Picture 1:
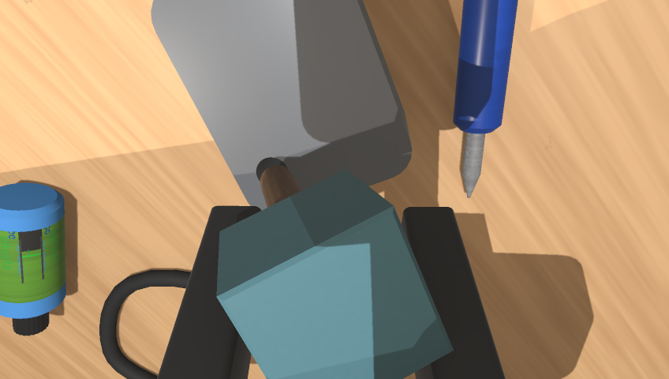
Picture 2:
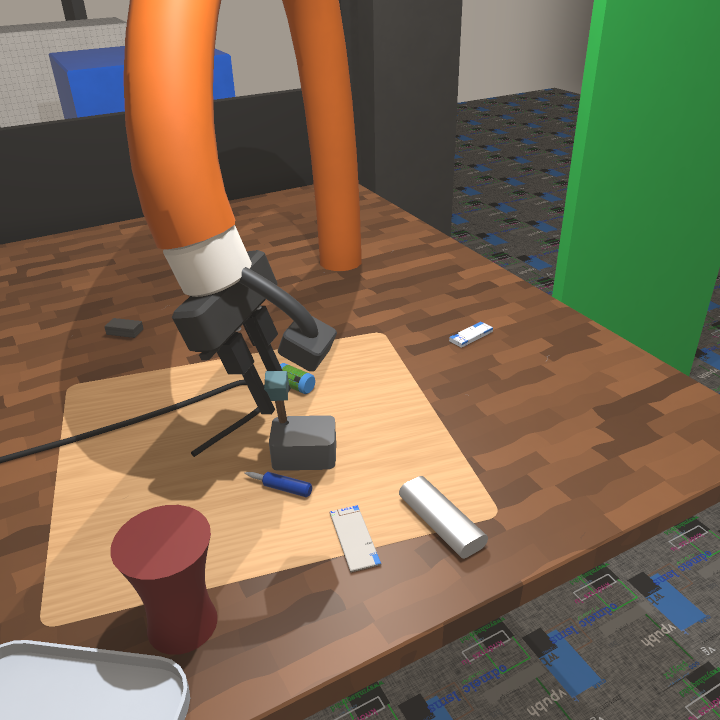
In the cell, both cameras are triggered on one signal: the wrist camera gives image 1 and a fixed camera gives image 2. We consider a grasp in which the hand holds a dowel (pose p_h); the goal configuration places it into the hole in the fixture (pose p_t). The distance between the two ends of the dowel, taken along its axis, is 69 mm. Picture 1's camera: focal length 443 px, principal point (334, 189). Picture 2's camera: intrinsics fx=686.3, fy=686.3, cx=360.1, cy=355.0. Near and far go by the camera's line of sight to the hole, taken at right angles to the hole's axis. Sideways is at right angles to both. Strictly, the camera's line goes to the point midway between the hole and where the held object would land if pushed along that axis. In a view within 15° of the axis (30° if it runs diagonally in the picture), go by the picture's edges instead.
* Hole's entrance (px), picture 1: (272, 173)
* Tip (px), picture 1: (277, 181)
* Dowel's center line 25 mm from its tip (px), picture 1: (290, 209)
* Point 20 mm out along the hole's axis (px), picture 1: (252, 205)
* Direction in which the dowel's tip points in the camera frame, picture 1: [-0.23, -0.24, 0.94]
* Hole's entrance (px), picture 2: (284, 422)
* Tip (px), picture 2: (282, 419)
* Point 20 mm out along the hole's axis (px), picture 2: (282, 406)
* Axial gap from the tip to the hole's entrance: 5.4 mm
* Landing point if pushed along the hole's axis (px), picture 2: (283, 424)
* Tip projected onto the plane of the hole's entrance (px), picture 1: (281, 173)

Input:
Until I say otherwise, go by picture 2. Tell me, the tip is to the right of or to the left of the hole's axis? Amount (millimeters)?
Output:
1.4 mm left

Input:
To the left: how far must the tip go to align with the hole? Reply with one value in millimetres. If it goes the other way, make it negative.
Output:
-1.4

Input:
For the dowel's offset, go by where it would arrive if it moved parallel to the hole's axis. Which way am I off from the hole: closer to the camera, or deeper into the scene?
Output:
Closer to the camera.

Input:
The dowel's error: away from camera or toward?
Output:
Toward the camera.

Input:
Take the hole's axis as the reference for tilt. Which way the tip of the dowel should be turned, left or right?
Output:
It should be turned to the left.

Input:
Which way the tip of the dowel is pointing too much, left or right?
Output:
It points too much to the right.

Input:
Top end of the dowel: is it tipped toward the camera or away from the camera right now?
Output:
toward

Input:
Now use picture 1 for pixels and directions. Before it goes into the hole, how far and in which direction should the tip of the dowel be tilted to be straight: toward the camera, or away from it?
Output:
18° toward the camera

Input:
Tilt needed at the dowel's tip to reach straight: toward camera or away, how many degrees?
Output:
Toward, 18°
